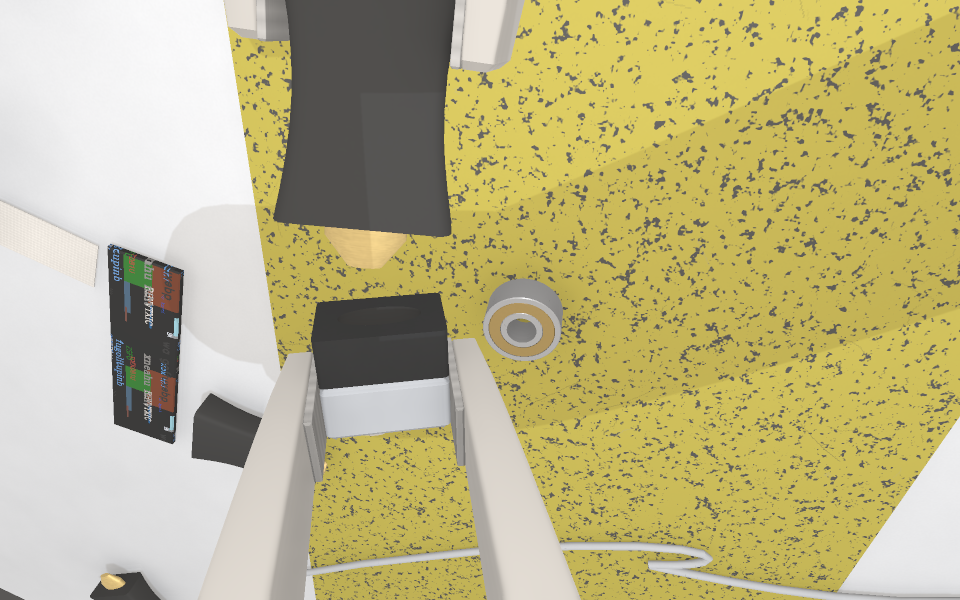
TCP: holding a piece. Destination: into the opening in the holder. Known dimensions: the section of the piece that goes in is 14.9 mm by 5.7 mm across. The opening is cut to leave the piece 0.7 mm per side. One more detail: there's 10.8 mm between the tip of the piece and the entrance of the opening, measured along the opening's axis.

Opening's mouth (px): [379, 315]
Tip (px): [364, 265]
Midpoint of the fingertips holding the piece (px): [373, 52]
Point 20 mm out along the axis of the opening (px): [369, 218]
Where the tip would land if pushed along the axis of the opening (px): [370, 315]
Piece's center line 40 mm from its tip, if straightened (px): [339, 33]

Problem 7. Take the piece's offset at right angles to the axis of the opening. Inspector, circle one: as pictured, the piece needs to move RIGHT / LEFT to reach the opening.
Right

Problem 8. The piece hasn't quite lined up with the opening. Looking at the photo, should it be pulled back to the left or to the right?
It should be pulled back to the right.

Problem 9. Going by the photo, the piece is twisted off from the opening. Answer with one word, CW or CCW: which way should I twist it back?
CCW

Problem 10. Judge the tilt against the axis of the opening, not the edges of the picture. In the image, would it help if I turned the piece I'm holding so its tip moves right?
Yes

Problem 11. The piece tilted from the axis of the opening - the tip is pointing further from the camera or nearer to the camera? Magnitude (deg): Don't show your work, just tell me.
Nearer, 1°

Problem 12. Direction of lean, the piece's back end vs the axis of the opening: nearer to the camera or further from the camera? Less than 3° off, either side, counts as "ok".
ok

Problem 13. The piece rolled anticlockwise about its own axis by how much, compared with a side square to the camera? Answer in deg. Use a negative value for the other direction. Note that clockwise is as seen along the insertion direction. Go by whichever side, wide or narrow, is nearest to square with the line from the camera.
-5
